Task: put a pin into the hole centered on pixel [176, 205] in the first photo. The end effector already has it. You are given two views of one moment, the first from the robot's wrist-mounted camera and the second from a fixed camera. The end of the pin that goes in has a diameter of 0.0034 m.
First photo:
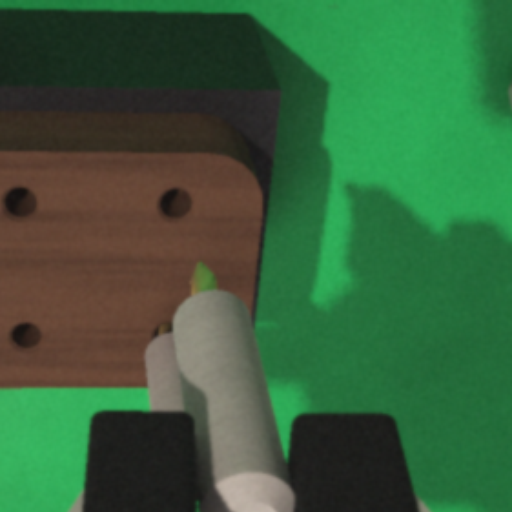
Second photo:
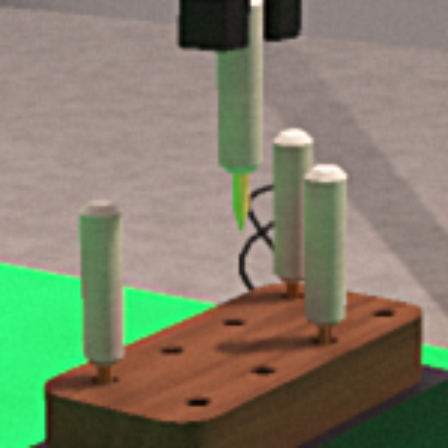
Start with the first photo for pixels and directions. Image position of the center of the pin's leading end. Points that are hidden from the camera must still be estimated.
(199, 262)

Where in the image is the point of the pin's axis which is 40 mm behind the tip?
(235, 447)

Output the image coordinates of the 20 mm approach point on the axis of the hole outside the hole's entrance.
(186, 262)

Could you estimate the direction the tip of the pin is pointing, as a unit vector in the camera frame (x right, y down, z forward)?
[-0.06, -0.65, 0.76]

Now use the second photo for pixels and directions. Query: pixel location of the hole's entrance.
(197, 401)

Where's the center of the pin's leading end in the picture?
(241, 231)

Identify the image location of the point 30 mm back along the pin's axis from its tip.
(240, 95)

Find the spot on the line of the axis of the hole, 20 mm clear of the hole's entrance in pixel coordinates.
(196, 316)

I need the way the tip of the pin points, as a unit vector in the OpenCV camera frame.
[0.06, 0.95, 0.30]

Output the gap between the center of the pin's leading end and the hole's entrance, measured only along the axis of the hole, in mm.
41 mm

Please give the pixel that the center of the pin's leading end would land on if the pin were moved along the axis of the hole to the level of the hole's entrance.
(242, 410)

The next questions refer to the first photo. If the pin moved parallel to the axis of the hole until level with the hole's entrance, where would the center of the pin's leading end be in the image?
(175, 138)

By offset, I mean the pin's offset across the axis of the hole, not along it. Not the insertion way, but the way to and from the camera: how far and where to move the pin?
11 mm farther from the camera

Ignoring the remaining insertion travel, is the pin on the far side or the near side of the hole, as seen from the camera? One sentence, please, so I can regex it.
It is on the near side.

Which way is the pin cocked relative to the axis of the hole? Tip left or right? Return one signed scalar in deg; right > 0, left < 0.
0

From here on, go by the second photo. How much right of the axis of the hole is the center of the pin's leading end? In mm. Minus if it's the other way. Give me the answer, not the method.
10

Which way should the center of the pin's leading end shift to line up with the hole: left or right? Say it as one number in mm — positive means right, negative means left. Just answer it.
-10
